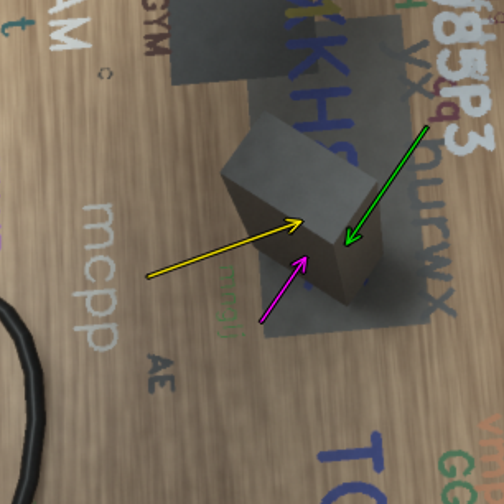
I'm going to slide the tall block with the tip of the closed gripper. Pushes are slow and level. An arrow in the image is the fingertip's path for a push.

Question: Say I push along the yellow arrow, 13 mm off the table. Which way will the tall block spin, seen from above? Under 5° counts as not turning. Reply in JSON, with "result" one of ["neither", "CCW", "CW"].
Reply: {"result": "CW"}
